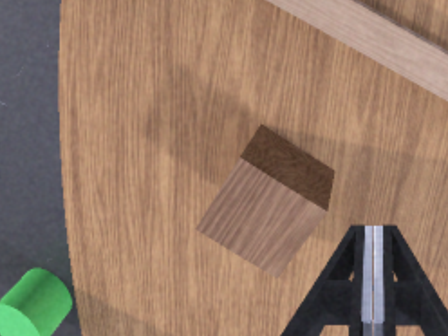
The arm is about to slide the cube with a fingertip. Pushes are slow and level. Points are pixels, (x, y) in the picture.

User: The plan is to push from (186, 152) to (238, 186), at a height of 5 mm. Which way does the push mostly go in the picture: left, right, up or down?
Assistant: right

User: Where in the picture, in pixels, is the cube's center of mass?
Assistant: (268, 199)

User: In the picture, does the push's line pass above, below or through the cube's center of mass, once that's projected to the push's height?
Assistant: Below it

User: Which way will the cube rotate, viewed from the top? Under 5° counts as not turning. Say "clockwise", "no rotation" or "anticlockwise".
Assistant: anticlockwise
